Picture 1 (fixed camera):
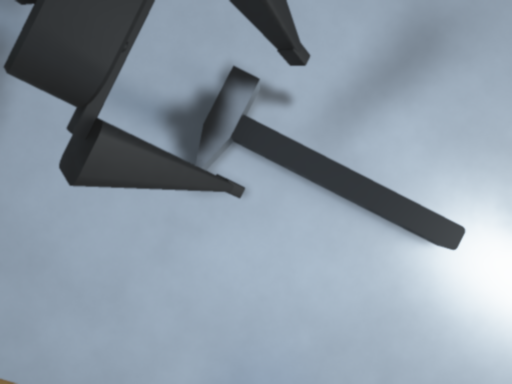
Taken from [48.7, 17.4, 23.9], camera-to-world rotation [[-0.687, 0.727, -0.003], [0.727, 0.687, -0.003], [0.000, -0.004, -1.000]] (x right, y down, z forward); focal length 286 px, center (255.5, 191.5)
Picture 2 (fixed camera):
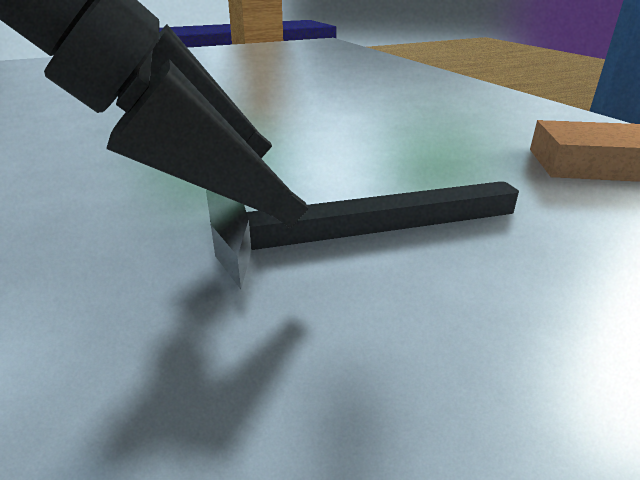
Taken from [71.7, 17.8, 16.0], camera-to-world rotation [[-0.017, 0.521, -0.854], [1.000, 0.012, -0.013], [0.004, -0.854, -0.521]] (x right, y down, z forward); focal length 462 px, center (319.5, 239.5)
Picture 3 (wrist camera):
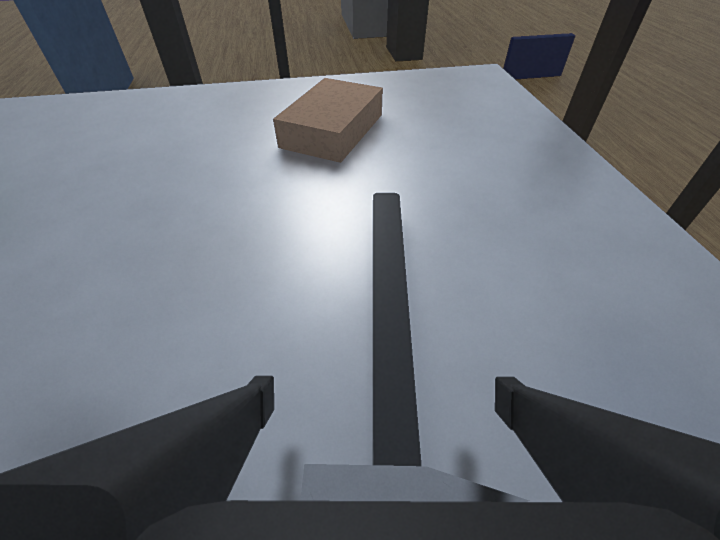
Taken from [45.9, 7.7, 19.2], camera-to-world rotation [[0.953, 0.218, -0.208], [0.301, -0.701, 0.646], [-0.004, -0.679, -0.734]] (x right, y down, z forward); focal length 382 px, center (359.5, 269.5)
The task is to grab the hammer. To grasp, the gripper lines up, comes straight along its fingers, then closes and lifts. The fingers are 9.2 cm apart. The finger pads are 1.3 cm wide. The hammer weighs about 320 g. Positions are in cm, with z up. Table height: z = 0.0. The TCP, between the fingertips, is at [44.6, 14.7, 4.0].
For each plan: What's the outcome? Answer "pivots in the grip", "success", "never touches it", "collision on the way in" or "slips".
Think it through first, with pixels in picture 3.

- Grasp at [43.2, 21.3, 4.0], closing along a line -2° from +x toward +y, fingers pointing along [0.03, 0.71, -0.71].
Open fingertips: [310, 254] and [476, 296]
Their height above the table: 4.0 cm
Way in: clear.
Between the pads: nothing. They close 2.7 cm short of it.
Answer: never touches it
